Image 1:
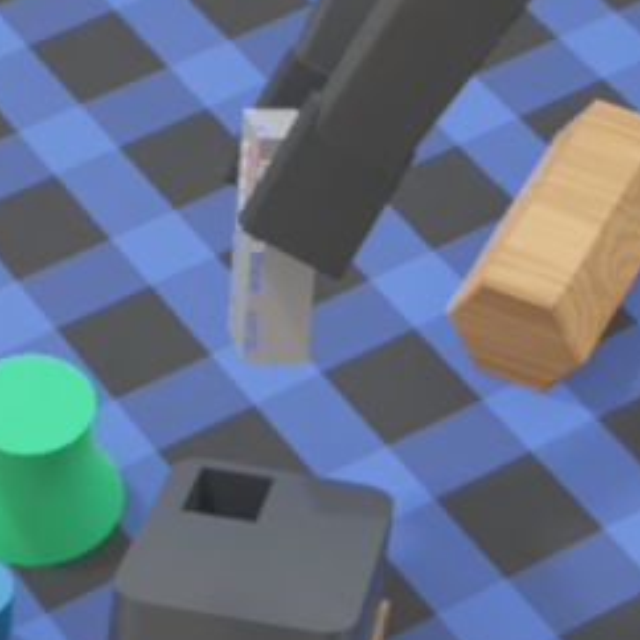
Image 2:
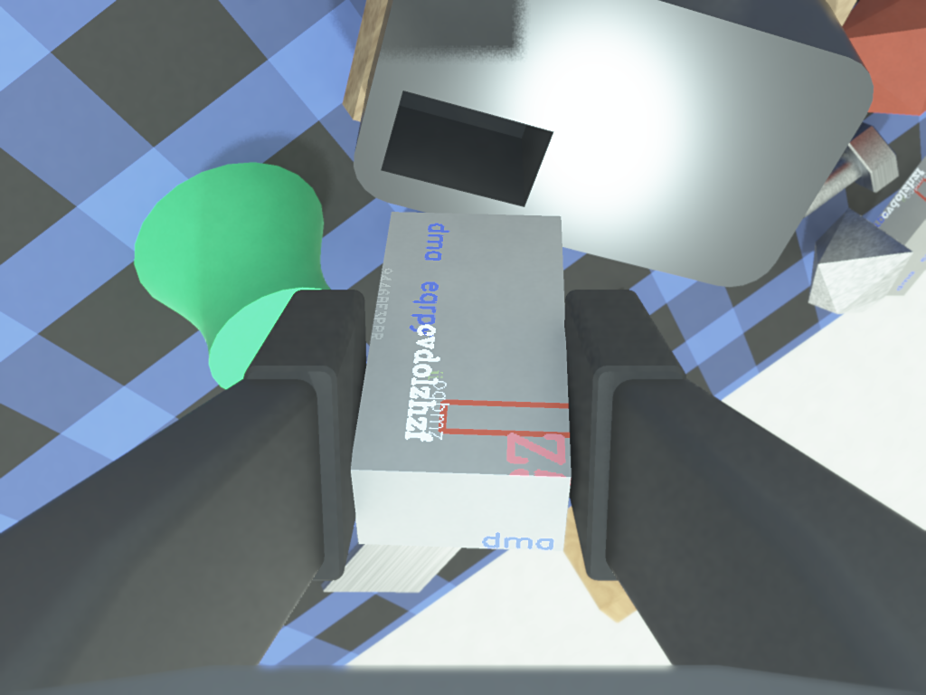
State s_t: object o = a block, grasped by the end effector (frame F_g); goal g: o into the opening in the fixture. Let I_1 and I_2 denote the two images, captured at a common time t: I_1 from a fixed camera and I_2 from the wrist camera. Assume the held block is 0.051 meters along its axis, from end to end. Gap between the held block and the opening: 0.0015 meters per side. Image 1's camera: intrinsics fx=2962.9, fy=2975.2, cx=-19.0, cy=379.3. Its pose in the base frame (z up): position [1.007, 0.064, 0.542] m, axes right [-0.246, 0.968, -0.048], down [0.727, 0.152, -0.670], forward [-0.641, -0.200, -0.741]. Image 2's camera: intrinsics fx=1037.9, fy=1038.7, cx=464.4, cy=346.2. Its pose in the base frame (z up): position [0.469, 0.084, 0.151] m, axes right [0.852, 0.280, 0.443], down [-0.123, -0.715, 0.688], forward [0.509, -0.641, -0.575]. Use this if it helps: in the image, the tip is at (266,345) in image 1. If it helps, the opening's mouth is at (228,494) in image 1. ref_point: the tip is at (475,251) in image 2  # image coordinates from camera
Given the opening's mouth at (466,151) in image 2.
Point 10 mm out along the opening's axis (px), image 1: (233,453)
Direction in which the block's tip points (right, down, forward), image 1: [-0.04, 0.95, 0.32]
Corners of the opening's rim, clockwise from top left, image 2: (402,90), (554,131), (524,207), (380,170)
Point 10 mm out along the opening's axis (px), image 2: (465,180)
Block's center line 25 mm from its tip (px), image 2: (469,362)
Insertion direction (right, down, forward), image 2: [0.02, -0.66, 0.75]
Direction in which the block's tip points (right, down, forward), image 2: [0.04, -0.69, 0.73]
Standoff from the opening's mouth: 37.6 mm
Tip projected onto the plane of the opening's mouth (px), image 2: (477,130)
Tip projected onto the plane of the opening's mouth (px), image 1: (249,498)
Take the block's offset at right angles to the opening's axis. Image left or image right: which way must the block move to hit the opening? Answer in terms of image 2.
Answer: Image left
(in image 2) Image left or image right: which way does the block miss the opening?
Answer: Image right
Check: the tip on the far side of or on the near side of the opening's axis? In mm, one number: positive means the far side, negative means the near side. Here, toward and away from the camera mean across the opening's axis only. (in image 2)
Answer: -4.5
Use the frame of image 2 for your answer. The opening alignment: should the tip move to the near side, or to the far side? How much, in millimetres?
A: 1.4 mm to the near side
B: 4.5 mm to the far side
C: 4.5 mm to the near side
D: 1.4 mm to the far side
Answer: B
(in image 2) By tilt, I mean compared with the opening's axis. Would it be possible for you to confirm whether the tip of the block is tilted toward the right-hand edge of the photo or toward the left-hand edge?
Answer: It is tilted toward the right-hand edge.
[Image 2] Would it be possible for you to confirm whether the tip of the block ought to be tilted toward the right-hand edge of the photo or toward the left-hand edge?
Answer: It ought to be tilted toward the left-hand edge.
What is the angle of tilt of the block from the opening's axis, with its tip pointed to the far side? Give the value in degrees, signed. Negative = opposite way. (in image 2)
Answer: -2
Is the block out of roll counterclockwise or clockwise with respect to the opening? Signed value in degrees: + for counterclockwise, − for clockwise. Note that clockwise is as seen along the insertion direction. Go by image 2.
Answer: 16
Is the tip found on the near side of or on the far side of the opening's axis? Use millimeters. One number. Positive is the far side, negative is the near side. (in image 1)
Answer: -1.4
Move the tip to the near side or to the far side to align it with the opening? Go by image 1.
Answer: Far side
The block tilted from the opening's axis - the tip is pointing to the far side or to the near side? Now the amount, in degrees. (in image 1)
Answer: 1° to the near side
